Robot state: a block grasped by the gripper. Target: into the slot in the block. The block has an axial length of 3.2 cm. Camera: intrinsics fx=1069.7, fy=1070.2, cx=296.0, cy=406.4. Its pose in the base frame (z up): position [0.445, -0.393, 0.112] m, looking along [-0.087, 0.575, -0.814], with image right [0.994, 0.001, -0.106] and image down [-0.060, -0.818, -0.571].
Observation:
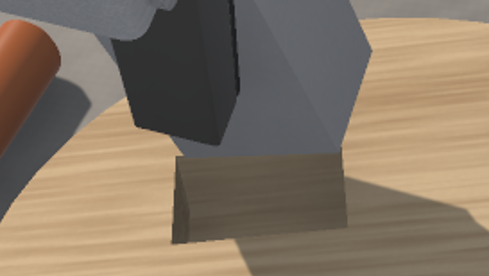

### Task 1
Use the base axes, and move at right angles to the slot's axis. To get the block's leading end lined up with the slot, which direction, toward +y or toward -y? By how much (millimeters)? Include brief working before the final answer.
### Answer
Move to the right ≈ -4.3 mm, along [0.99, 0.13, 0.00]
Move further from the camera ≈ -2.8 mm, along [-0.13, 0.99, 0.00]
y: -4.3 × 0.13 + -2.8 × 0.99 = -3.3 mm
Final answer: -y, 3.3 mm
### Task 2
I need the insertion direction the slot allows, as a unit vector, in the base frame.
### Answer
[0.00, 0.00, -1.00]
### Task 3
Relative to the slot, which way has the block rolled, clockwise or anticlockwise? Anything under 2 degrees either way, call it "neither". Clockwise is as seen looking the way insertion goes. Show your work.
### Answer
Across its leading end, its midline runs from (209, 112) to (353, 103)
Matched to the slot, that would run from (205, 134) to (356, 80)
So it's rolled about 21° clockwise
Final answer: clockwise
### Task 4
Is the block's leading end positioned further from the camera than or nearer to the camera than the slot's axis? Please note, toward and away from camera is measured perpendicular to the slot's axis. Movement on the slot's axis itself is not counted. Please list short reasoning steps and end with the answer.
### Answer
Leading end at (278, 108), slot at (258, 190)
Gap along the axis ≈ 10.5 mm
Pushed straight in, it lands at (288, 170)
Its miss has a component of 14.5 px further from the camera
Scale that way ≈ 5.2 px/mm
Offset = 14.5 / 5.2 = 2.8 mm
Final answer: further
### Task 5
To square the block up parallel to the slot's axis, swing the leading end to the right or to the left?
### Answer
left
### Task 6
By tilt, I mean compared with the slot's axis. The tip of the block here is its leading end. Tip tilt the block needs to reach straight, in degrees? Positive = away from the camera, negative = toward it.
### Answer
-3°
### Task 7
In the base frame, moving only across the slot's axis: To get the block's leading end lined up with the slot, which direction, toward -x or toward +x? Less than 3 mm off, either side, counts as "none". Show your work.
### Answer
Move to the right ≈ -4.3 mm, along [0.99, 0.13, 0.00]
Move further from the camera ≈ -2.8 mm, along [-0.13, 0.99, 0.00]
x: -4.3 × 0.99 + -2.8 × -0.13 = -3.9 mm
Final answer: -x
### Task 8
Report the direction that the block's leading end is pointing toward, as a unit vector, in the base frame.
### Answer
[0.29, 0.09, -0.95]
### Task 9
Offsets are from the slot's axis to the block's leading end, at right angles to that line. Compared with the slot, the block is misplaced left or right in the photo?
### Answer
Right
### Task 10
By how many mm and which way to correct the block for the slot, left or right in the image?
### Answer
4.3 mm left
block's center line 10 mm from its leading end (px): (244, 50)
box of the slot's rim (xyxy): [171, 139, 348, 244]
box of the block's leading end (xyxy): [191, 57, 368, 157]
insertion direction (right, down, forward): [0.11, 0.57, 0.81]
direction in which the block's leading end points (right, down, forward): [0.39, 0.45, 0.80]
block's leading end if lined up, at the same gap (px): (247, 128)
